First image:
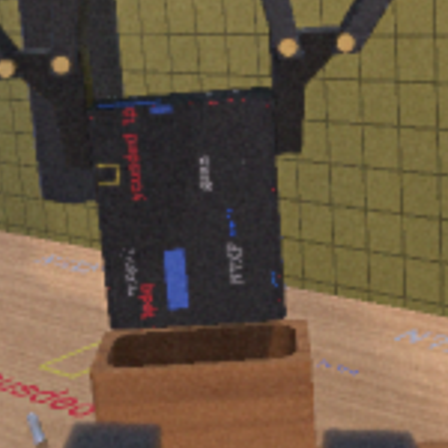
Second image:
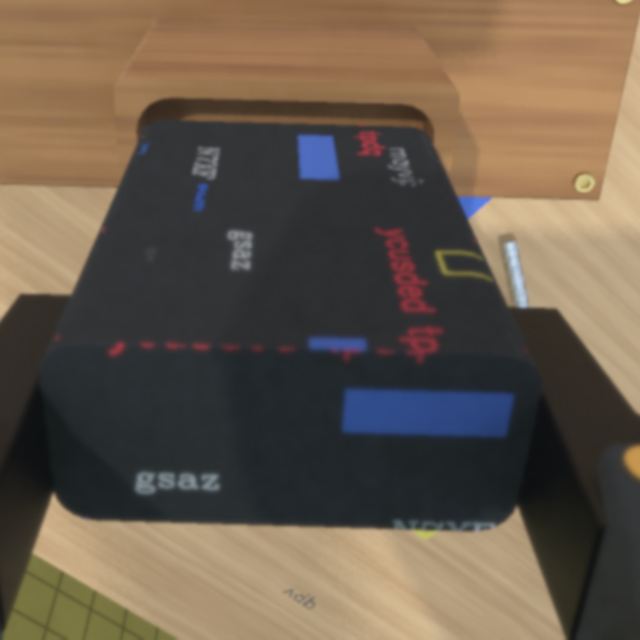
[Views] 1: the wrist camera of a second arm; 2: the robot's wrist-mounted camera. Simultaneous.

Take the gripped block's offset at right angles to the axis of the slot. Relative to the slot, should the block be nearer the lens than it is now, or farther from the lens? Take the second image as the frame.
Farther
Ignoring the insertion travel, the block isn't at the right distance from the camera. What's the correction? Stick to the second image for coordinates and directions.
Move it farther from the camera.
